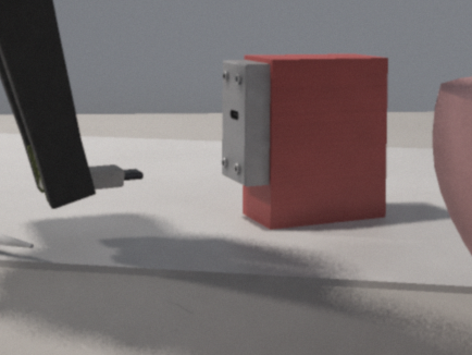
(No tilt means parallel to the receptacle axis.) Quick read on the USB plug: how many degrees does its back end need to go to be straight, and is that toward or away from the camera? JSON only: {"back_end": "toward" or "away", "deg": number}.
{"back_end": "away", "deg": 5}
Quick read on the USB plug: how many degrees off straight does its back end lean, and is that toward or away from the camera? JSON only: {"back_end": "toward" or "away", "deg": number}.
{"back_end": "toward", "deg": 5}
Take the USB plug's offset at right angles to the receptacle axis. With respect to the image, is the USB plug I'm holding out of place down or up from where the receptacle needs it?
down
